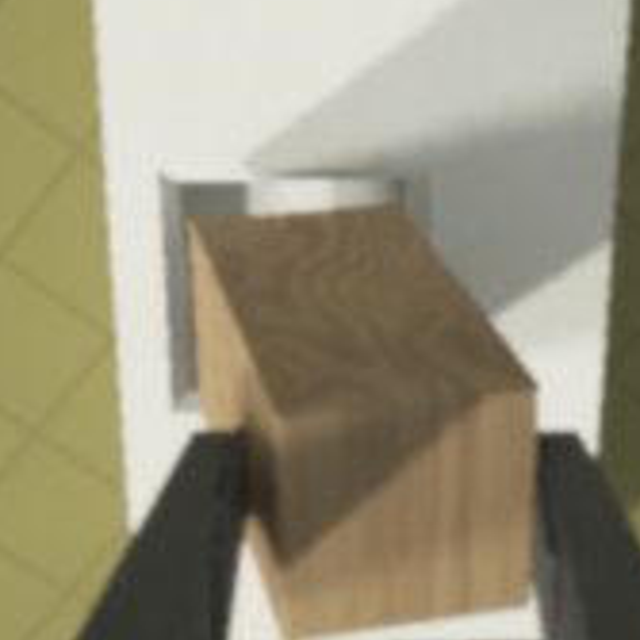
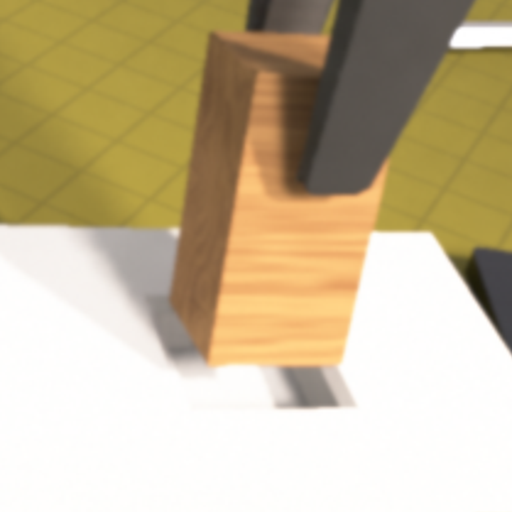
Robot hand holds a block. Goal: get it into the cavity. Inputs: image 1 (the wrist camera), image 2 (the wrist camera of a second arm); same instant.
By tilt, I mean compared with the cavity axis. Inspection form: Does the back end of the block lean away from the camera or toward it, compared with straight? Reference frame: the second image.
The back end leans 10.1° away from the camera.

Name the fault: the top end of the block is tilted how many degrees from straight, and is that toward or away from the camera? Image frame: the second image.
10.1 degrees away from the camera

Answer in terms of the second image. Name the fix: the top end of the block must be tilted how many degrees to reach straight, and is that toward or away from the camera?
10.1 degrees toward the camera

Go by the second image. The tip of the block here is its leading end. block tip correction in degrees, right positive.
-5.2

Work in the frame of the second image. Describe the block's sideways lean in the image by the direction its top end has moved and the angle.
Left, 5.2°
